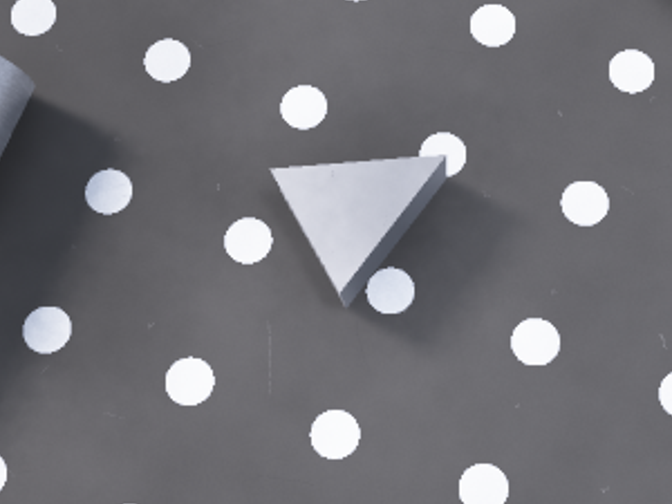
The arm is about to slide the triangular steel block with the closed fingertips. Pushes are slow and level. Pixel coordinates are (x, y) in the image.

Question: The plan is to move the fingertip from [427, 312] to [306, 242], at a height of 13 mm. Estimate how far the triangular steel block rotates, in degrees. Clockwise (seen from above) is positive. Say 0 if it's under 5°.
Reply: 55
